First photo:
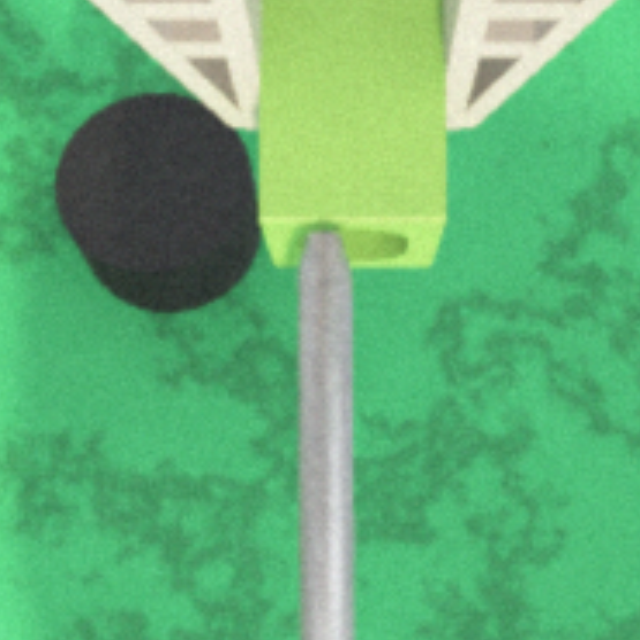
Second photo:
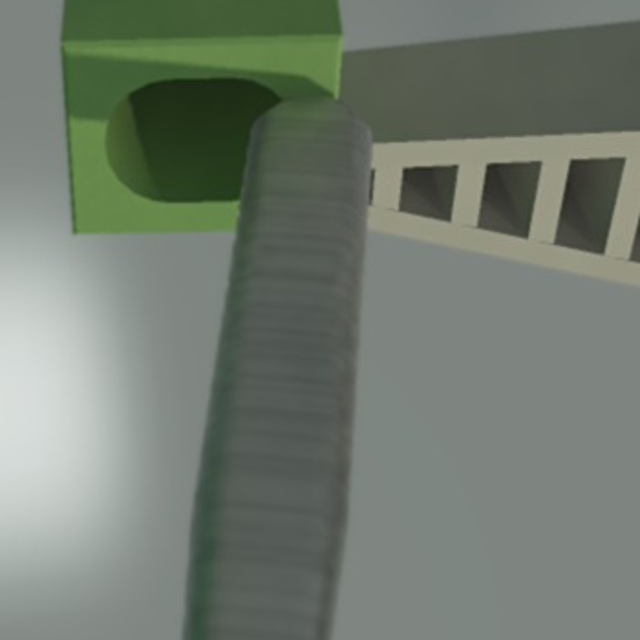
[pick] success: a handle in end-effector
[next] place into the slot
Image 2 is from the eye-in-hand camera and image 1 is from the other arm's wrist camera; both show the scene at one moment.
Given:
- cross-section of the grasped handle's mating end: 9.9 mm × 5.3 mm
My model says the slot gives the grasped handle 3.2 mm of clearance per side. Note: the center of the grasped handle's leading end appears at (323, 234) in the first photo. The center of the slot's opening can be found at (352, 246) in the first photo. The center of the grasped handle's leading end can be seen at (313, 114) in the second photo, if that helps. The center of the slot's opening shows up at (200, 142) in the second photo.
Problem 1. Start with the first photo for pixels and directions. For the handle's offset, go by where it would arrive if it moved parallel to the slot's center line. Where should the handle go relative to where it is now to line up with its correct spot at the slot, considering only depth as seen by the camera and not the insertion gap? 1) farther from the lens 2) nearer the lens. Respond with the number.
1
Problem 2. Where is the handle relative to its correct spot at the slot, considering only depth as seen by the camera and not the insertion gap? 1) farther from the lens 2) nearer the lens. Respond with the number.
2
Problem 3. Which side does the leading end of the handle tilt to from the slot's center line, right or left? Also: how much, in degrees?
Left, 1°
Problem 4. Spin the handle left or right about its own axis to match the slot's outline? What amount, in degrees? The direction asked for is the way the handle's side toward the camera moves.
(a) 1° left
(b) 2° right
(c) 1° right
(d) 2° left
d
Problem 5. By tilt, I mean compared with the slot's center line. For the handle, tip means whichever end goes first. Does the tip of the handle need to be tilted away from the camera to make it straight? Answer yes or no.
yes
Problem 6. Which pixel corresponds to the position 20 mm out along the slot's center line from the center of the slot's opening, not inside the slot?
(352, 434)
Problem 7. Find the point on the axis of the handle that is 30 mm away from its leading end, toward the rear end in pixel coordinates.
(325, 540)
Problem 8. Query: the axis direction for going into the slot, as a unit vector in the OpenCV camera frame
[0.00, -0.99, 0.13]
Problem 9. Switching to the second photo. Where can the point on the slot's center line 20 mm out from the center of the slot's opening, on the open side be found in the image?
(203, 282)
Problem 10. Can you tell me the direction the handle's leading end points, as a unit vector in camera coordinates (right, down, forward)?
[0.14, -0.75, 0.64]
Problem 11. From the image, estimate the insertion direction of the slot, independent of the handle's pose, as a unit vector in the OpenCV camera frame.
[0.03, -0.75, 0.66]
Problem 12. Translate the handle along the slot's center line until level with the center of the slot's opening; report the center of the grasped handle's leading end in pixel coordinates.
(313, 108)
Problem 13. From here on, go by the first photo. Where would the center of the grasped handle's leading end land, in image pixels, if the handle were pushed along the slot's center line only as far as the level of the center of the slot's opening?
(323, 226)
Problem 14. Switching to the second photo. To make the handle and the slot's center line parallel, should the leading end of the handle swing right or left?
Left
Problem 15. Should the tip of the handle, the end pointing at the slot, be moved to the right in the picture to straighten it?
No
